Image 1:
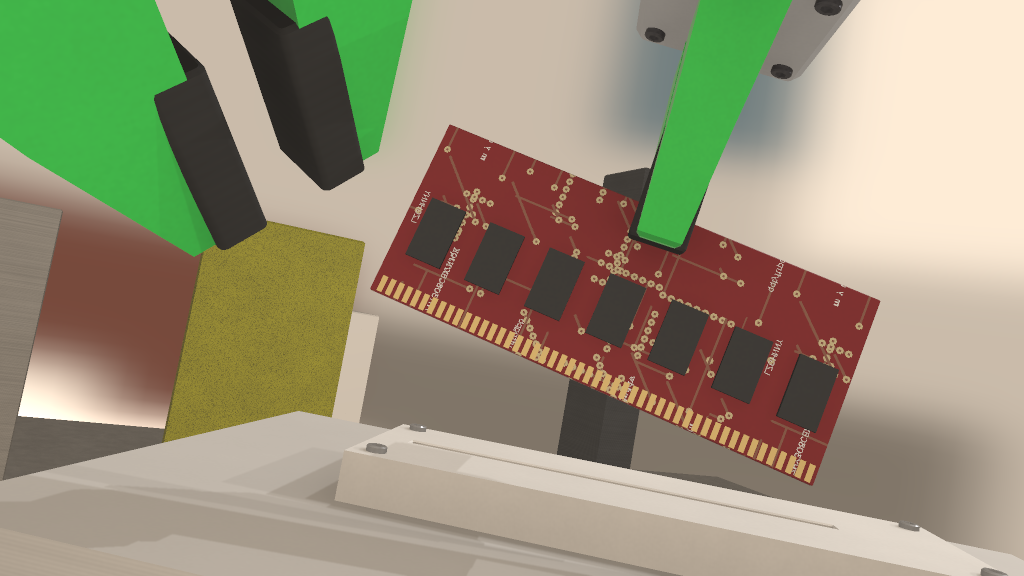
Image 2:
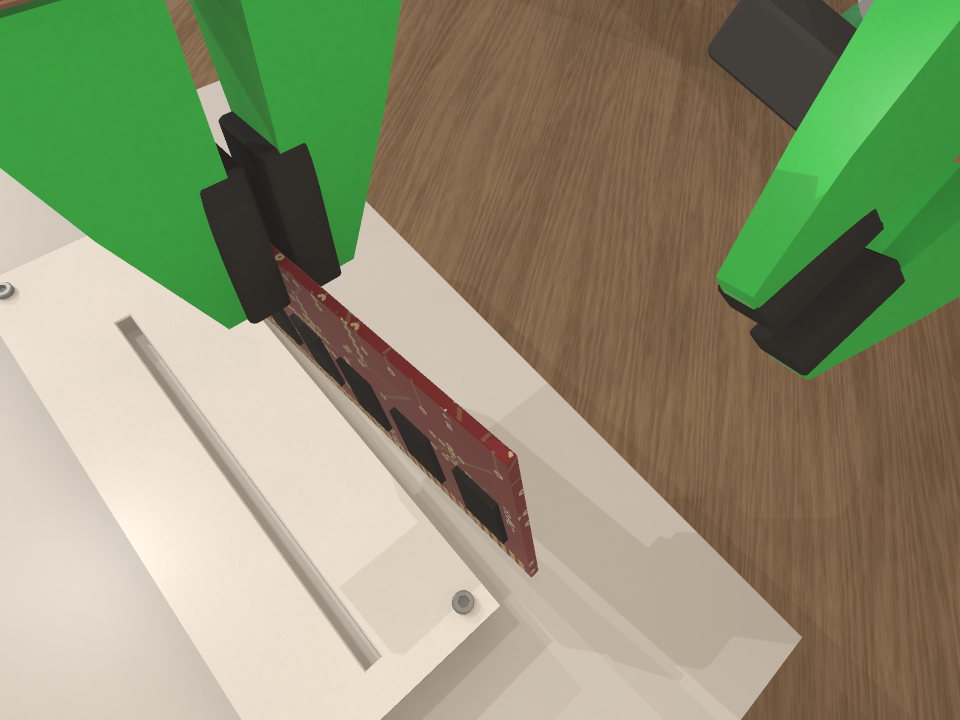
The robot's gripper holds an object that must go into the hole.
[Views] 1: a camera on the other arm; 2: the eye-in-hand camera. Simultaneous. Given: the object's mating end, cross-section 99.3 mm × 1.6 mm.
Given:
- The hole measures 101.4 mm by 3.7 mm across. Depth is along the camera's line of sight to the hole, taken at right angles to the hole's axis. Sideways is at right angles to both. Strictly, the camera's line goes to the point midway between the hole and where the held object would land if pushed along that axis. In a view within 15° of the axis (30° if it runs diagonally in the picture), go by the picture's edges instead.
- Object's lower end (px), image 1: [582, 384]
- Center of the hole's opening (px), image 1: [615, 482]
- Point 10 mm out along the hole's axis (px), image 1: [622, 440]
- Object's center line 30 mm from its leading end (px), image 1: [637, 255]
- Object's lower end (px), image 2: [353, 397]
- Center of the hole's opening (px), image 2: [233, 471]
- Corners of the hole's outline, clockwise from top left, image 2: [116, 324], [131, 317], [379, 653], [363, 667]
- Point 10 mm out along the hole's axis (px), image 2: [222, 454]
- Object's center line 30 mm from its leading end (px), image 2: [297, 298]
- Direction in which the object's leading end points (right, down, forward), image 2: [0.13, 0.58, 0.81]
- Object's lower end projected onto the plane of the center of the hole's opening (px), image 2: [360, 441]
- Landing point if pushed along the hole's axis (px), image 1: [563, 494]
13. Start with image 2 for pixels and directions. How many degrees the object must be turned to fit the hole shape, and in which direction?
2.0° clockwise
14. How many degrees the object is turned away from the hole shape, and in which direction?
2.0° counterclockwise
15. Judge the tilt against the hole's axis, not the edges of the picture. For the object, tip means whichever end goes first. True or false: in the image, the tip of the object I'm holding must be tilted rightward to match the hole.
False
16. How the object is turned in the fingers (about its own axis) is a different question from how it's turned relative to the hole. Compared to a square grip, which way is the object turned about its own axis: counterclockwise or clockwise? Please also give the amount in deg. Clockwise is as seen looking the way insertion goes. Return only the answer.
Counterclockwise, 1.2°
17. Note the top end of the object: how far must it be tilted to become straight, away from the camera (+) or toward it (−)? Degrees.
-11.4°
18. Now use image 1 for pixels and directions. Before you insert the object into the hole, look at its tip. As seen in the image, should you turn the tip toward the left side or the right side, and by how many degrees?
The right side, 13.1 degrees
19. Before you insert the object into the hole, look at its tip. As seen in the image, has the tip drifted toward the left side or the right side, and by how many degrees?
The left side, 13.1 degrees
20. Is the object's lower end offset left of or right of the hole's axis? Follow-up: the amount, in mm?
Left, 10.8 mm
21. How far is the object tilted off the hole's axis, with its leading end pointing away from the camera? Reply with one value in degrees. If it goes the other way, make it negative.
-7.3
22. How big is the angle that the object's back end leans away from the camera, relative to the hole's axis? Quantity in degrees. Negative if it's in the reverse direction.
7.3
